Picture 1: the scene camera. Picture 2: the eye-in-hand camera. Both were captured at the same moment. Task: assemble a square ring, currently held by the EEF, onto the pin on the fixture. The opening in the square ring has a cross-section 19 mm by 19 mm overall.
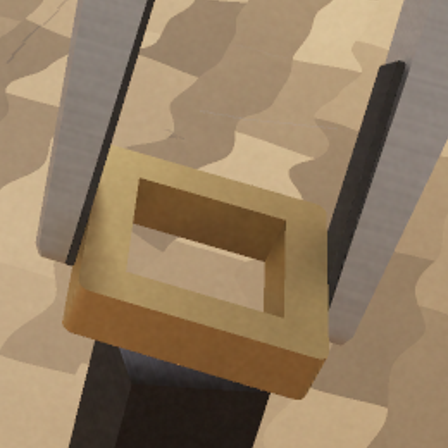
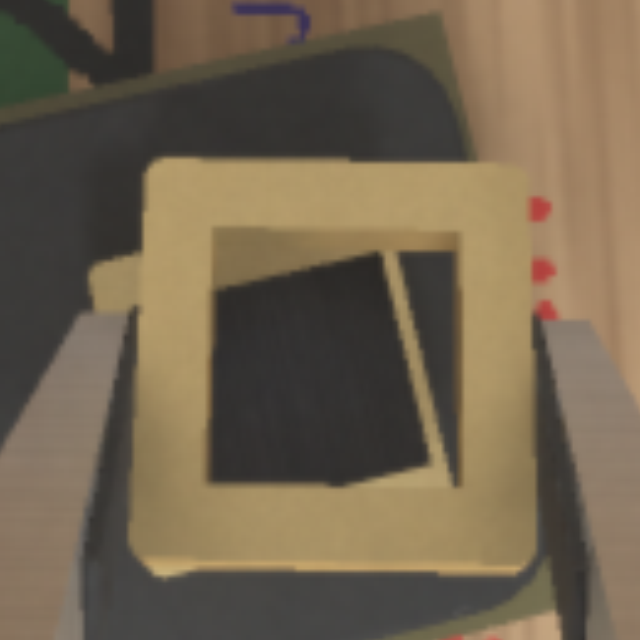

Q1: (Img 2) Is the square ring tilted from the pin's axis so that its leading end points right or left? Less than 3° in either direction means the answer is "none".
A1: right

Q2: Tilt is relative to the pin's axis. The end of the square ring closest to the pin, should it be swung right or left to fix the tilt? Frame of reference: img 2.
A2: It should be swung left.

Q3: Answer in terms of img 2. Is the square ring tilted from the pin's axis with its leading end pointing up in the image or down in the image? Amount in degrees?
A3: 9° down

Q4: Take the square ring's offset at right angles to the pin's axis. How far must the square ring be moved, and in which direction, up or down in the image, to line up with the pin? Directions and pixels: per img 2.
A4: 0.8 mm down

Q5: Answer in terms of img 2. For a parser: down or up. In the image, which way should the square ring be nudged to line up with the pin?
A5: down

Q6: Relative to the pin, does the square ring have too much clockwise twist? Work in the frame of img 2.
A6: Yes.

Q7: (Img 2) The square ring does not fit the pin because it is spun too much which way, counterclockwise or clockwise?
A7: clockwise
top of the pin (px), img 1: (184, 346)
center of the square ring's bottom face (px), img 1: (189, 287)
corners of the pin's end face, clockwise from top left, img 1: (103, 303), (233, 312), (270, 392), (131, 384)
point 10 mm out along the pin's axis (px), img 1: (202, 281)
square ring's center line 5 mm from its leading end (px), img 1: (202, 258)
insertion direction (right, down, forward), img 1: [-0.11, 0.84, 0.53]
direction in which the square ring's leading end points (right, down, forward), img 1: [-0.17, 0.73, 0.66]
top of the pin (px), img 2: (302, 381)
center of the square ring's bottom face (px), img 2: (334, 370)
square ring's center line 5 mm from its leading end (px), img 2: (334, 359)
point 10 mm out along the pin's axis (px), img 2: (315, 381)
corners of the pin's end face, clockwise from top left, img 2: (173, 299), (381, 250), (432, 464), (221, 518)
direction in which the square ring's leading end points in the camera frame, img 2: [0.00, 0.39, 0.92]
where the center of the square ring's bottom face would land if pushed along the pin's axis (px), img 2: (321, 372)
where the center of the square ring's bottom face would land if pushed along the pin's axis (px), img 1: (172, 347)
